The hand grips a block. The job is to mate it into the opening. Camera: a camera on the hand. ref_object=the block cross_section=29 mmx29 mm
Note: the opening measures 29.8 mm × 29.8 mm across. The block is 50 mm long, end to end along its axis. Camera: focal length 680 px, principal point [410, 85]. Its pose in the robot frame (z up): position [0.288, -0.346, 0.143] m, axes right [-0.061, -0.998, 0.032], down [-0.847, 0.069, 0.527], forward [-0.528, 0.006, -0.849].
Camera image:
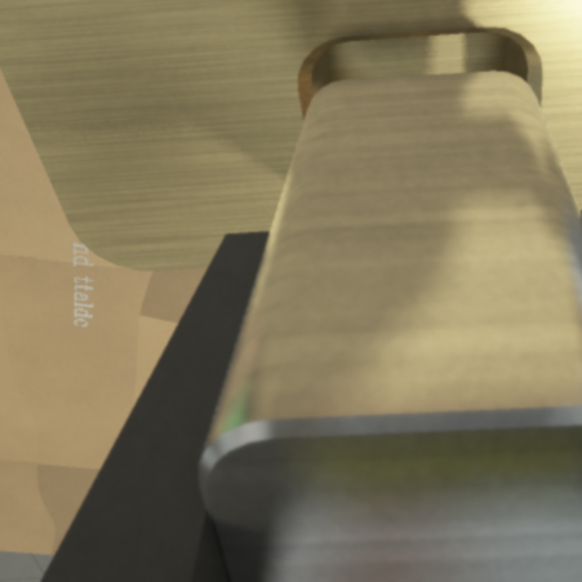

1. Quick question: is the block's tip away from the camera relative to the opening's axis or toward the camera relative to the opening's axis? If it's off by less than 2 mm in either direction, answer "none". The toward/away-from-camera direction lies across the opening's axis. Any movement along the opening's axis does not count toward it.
none
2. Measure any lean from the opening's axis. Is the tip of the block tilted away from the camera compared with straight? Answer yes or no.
yes
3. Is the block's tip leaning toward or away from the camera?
It's leaning away from the camera.
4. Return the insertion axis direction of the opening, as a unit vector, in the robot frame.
[0.00, 0.00, -1.00]
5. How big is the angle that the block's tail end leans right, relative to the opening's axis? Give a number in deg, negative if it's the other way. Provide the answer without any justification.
-1
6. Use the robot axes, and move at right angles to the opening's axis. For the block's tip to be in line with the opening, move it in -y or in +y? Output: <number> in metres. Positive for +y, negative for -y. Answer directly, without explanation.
0.000
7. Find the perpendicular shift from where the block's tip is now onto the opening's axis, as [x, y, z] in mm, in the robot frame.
[0.2, -0.1, 0.0]
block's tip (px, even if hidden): [425, 173]
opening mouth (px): [423, 135]
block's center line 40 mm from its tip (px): [436, 445]
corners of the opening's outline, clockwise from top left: [304, 51], [531, 35], [525, 207], [332, 220]
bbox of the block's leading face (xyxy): [308, 71, 531, 262]
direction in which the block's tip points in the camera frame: [0.00, -0.42, 0.91]
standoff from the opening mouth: 0.008 m
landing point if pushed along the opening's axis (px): [422, 136]
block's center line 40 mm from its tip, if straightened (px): [450, 484]
